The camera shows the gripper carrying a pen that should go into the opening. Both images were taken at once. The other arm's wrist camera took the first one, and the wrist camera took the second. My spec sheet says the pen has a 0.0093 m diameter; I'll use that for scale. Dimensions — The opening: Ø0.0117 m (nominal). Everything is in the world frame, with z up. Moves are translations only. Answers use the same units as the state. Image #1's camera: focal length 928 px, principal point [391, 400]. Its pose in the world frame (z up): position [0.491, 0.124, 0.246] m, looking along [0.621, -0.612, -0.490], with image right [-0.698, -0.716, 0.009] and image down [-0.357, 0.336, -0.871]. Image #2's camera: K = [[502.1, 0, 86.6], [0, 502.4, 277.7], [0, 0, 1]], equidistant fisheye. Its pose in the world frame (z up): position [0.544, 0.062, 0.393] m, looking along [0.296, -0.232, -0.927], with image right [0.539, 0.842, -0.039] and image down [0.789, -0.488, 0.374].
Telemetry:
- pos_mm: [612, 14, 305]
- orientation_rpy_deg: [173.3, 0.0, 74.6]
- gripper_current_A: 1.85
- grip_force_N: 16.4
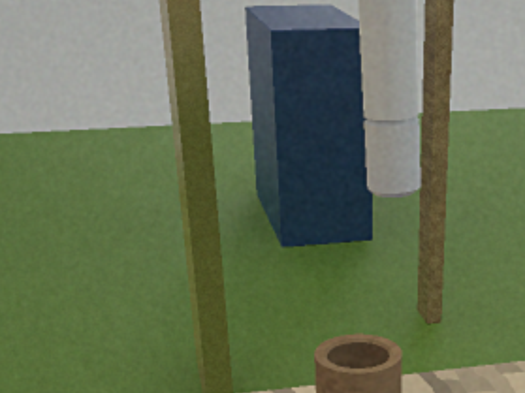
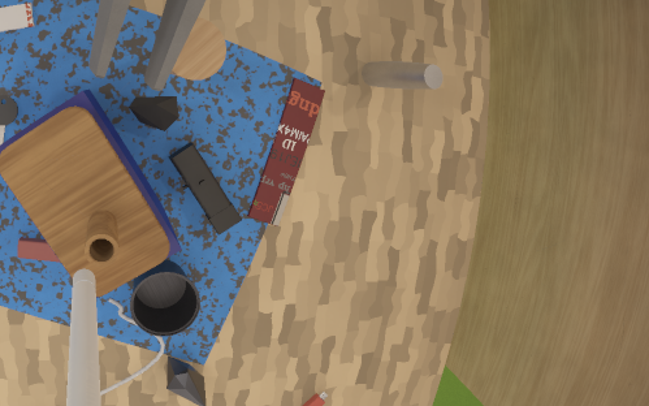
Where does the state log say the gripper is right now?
[612, 14, 305]
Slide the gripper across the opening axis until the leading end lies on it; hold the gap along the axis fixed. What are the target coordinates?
[614, 21, 305]
